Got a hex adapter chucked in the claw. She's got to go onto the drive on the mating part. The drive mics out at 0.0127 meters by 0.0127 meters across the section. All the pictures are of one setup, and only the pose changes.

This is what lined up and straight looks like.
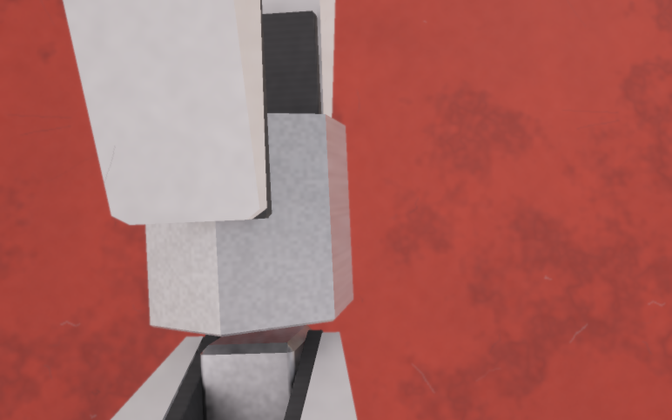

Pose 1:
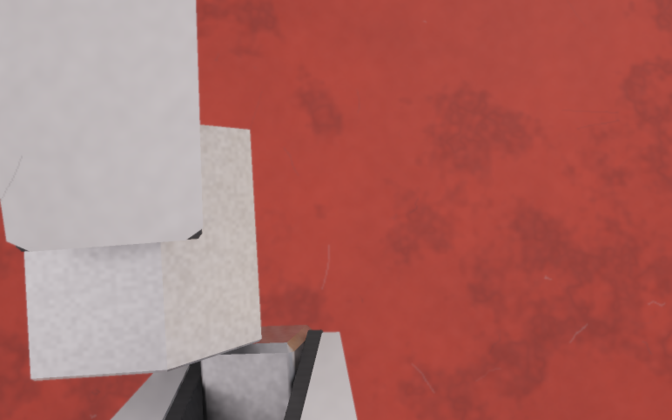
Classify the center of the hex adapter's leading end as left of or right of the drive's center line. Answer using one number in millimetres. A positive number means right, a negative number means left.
-14.1

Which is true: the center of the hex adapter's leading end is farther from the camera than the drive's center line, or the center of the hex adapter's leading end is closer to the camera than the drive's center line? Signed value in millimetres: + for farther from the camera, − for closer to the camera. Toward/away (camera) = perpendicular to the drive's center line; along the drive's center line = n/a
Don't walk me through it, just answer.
-5.5

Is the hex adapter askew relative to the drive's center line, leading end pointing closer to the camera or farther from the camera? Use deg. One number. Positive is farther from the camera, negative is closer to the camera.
-1
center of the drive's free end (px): (260, 334)

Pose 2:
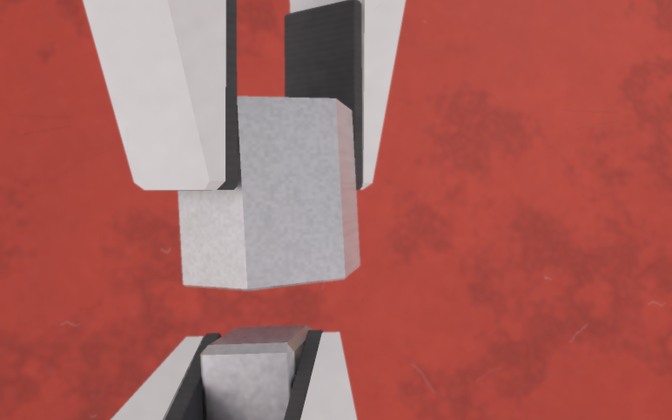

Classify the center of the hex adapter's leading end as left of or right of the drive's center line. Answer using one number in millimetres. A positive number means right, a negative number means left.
2.9

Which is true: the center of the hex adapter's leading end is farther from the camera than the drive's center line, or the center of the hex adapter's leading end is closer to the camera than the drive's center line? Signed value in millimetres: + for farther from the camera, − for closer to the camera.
10.8

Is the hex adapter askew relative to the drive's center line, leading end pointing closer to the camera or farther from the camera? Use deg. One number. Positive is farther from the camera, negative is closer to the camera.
0
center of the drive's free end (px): (260, 334)

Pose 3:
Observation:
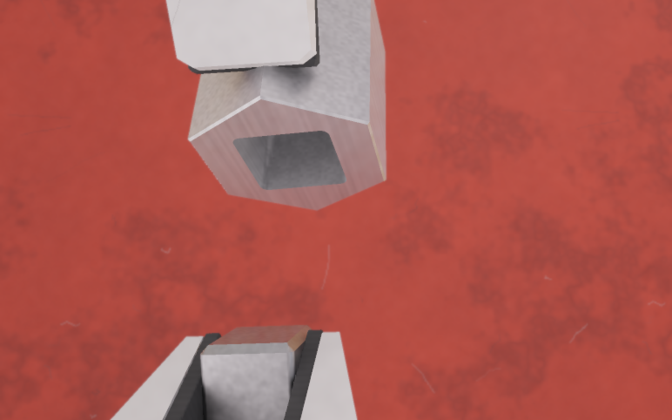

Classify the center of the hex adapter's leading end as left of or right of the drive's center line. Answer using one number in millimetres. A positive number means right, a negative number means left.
5.5

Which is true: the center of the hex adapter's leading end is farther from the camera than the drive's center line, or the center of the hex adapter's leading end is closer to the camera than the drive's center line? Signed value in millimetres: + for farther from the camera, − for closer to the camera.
-1.3

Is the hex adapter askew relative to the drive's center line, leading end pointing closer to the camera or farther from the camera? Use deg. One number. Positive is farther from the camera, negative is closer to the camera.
-31
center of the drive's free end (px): (260, 334)

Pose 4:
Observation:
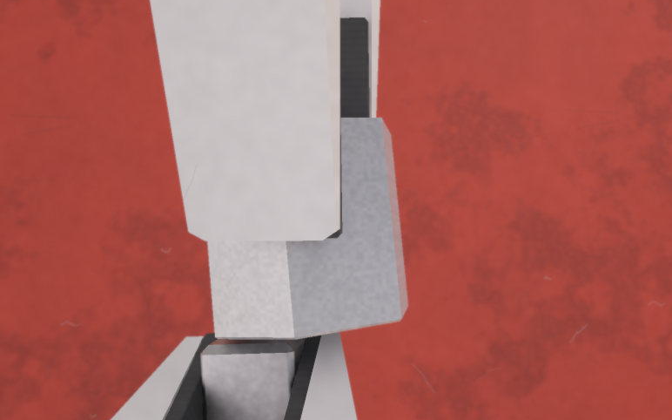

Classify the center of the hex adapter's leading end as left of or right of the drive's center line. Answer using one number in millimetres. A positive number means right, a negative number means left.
8.2

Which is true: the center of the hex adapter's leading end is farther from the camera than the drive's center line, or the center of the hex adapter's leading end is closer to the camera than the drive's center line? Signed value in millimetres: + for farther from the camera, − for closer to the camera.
-2.0

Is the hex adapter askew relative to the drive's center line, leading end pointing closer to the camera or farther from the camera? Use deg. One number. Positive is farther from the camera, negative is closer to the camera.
-5
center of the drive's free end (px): (260, 334)

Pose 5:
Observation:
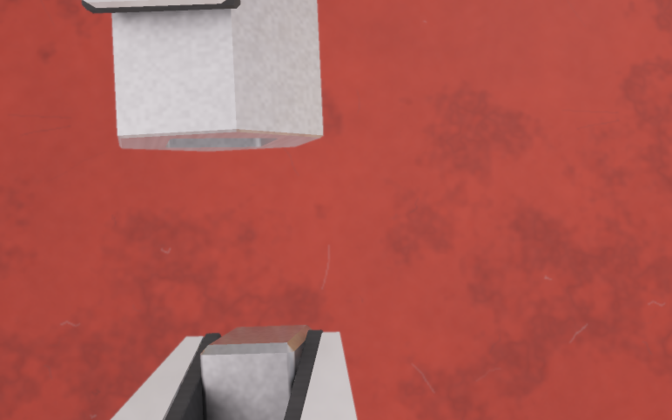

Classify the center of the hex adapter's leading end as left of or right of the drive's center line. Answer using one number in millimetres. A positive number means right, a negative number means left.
-4.1

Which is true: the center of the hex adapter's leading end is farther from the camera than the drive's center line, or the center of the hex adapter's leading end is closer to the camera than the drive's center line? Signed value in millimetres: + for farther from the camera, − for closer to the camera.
-3.0

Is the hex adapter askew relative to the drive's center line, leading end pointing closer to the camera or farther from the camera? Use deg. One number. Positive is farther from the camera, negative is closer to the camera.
0
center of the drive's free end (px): (260, 334)

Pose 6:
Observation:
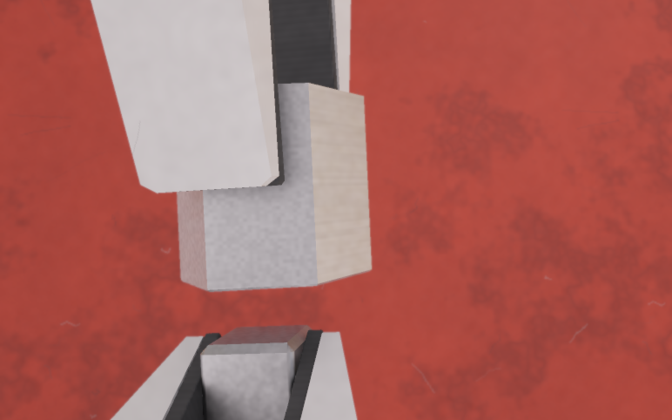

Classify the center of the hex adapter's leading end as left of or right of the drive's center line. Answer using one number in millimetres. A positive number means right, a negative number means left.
2.8

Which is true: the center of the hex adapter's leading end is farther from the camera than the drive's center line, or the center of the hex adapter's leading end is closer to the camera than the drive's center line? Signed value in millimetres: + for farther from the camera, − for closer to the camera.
4.8

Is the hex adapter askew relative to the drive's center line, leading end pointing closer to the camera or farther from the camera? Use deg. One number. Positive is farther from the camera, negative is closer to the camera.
0
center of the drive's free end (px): (260, 334)

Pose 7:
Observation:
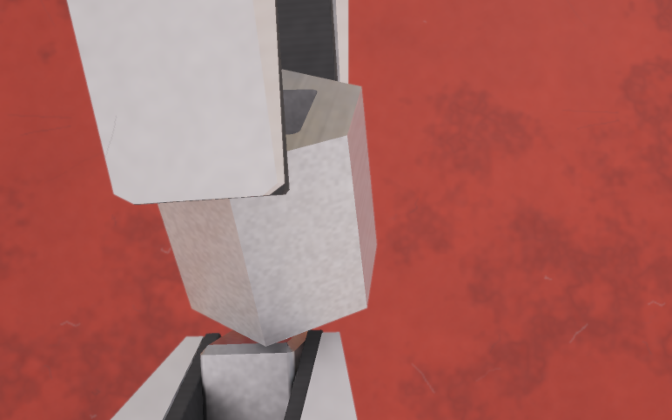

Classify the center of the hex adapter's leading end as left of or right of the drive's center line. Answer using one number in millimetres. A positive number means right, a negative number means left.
4.5

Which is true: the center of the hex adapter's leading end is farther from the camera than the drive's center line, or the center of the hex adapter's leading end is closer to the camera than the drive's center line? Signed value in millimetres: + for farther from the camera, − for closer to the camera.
2.8

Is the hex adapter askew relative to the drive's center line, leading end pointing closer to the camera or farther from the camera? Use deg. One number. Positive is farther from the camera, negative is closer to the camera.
32
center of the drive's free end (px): (260, 334)
